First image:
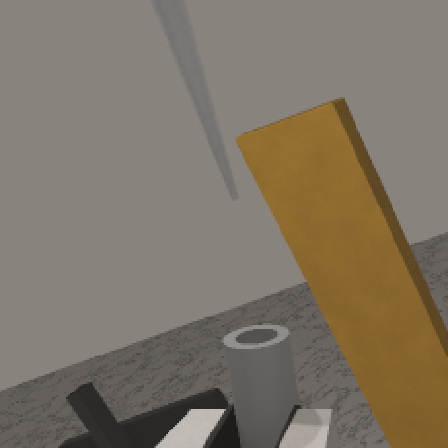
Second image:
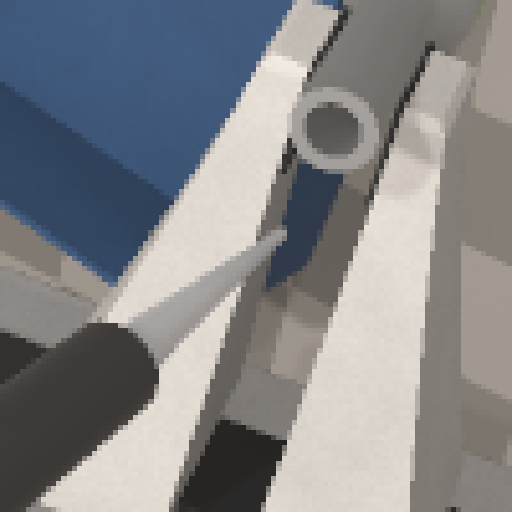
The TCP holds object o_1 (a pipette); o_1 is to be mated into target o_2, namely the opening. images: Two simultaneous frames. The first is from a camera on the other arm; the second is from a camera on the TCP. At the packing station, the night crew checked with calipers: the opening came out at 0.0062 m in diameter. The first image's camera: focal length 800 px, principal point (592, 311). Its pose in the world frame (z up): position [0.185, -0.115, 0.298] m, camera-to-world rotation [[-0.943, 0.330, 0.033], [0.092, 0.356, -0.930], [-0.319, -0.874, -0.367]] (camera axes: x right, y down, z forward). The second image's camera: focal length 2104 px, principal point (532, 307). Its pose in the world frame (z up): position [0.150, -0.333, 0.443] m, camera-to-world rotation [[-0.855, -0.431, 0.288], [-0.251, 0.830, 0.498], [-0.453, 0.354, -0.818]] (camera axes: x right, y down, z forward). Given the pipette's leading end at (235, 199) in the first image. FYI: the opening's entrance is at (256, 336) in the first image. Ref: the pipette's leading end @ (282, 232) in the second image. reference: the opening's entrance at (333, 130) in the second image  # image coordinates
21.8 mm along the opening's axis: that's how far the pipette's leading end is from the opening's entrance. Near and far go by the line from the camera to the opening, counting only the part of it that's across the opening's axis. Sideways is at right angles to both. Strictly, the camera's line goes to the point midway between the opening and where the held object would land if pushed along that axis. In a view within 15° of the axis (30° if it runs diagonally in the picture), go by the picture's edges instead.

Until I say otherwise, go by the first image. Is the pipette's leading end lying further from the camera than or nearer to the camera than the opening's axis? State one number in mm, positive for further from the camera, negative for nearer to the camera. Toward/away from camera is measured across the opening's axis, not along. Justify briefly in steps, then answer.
The first image: tip at (235, 199), opening at (256, 336)
The second image: tip at (282, 232), opening at (333, 130)
Let g be the gap along the axis, d the offset away from the first image's camera, and s the offset to the right in the first image
s ≈ 0.0 mm
In the first image it looks 19.9 mm out along the axis: 0.93 g + 0.36 d = 19.9
In the second image it looks 11.0 mm out along the axis: 0.46 g - 0.74 d - 0.49 s = 11.0
Solving: g = 21.9 mm, d = -1.3 mm
Answer: -1.3
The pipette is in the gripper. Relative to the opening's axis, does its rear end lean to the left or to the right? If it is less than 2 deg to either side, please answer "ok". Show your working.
Tip at (235, 199)
20 mm back along its center line: (186, 55)
If it were straight, that would be at (212, 53)
The difference has a component of 26.7 px to the left
At about 8.13 px/mm, that's 26.7 / 8.13 = 3.3 mm
Its rear end leans asin(3.3 / 20) = 9° that way, so its tip points to the right
Answer: left
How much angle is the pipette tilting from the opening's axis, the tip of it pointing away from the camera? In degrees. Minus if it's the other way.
-7
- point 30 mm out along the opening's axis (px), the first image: (226, 140)
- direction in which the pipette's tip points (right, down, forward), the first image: [0.19, 0.93, 0.32]
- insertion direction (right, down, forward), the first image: [-0.01, 0.93, 0.36]
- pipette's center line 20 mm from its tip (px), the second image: (186, 309)
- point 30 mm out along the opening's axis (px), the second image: (258, 261)
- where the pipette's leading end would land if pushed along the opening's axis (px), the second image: (334, 140)
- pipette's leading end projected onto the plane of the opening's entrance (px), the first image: (256, 338)
